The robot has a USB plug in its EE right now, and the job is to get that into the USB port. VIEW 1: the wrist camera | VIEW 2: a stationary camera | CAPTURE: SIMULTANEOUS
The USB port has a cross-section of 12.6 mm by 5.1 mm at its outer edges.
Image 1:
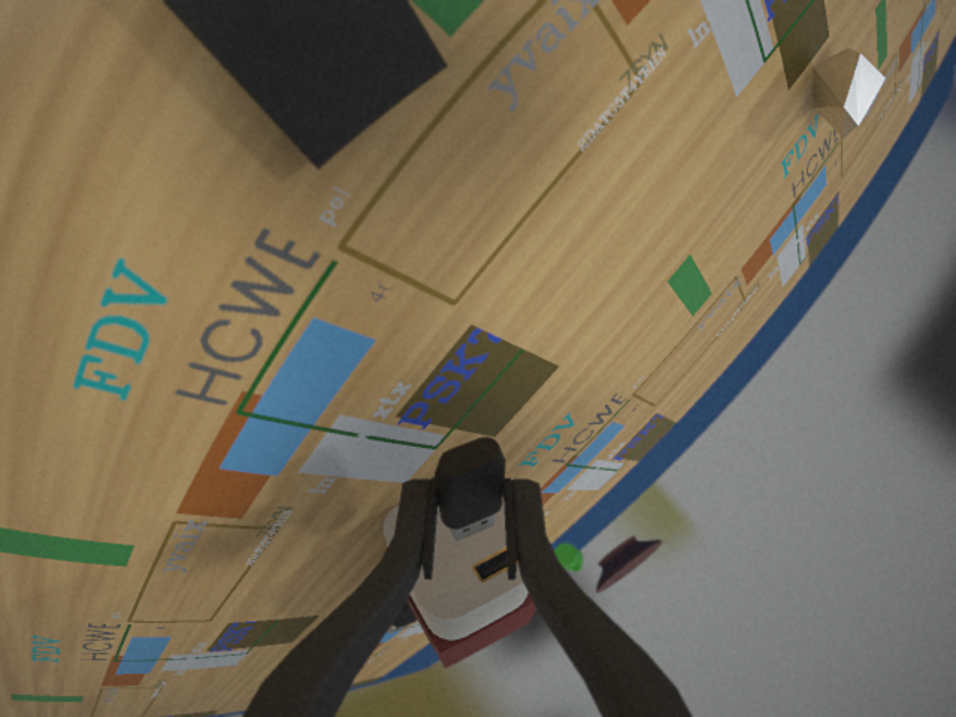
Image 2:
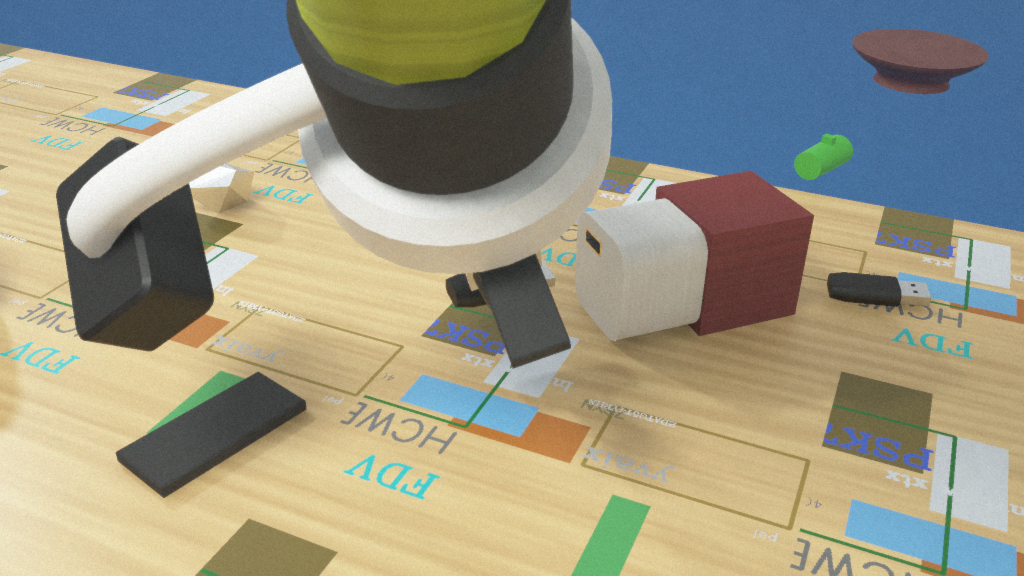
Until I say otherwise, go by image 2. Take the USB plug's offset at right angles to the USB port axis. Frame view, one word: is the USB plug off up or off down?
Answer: down
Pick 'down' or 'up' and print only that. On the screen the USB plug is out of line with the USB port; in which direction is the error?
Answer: down
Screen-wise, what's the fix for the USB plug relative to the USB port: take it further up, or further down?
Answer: Take it further up on the screen.
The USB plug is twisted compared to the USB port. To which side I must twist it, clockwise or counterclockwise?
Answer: Counterclockwise
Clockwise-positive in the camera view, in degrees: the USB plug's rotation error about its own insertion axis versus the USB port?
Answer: 5°
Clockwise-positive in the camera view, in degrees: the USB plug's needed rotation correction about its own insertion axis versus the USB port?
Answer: -5°
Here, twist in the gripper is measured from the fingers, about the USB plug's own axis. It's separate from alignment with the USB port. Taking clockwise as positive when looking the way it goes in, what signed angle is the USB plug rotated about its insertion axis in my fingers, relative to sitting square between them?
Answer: -25°
